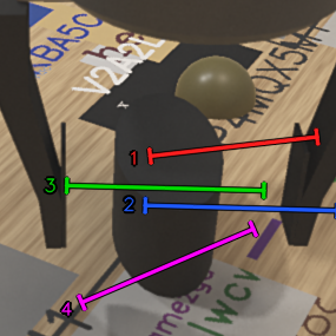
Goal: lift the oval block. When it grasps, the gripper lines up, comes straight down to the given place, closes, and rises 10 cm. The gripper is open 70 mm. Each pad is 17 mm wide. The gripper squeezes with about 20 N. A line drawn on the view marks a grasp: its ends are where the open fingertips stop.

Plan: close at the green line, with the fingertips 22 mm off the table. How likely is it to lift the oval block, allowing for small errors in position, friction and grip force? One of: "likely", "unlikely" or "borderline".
likely
